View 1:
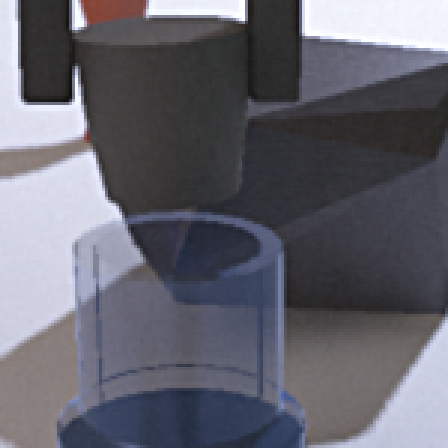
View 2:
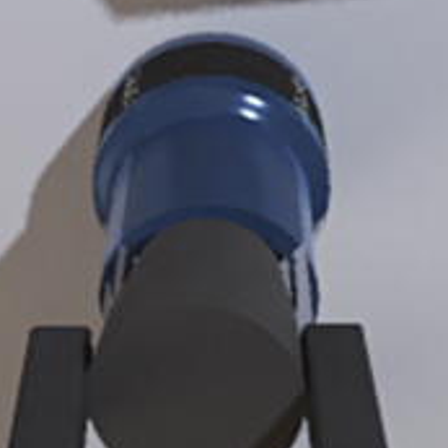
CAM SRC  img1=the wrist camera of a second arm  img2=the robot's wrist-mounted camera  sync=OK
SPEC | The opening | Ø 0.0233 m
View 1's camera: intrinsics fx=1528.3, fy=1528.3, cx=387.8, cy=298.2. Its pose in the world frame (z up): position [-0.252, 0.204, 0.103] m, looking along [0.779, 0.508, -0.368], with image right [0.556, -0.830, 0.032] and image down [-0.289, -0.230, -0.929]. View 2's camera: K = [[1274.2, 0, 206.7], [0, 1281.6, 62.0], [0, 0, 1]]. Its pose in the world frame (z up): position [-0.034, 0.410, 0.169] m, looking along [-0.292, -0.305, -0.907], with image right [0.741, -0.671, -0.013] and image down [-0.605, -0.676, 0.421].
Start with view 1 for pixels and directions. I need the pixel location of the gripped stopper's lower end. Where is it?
(172, 191)
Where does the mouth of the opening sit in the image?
(178, 245)
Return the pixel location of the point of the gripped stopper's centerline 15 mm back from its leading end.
(164, 86)
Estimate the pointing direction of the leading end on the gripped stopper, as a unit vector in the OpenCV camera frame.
[0.03, 0.94, 0.34]
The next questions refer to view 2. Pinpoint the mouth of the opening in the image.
(209, 300)
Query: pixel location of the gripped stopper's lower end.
(208, 285)
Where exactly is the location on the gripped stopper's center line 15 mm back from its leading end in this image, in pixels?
(200, 356)
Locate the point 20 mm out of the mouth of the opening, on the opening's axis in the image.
(207, 401)
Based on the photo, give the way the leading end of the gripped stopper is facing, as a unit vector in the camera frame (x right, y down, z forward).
[0.07, -0.38, 0.92]
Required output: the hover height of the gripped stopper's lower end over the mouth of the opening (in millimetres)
6 mm
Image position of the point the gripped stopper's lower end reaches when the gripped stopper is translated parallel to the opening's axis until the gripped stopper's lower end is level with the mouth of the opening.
(209, 258)
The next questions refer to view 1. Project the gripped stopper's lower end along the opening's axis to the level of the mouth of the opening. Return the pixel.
(173, 230)
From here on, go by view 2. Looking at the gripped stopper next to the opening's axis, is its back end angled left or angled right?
Left
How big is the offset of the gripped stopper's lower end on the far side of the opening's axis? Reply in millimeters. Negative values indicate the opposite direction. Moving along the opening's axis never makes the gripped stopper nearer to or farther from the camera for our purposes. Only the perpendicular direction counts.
-6
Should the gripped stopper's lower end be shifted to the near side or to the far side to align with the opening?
Far side
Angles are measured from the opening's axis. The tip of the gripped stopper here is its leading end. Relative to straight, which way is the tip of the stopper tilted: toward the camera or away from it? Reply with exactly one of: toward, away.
away
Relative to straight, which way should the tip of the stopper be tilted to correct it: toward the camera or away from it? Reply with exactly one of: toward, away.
toward
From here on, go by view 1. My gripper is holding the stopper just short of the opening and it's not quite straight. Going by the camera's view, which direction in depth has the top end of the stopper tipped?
Away from the camera
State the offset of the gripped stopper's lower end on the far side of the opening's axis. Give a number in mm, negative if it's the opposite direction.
+6
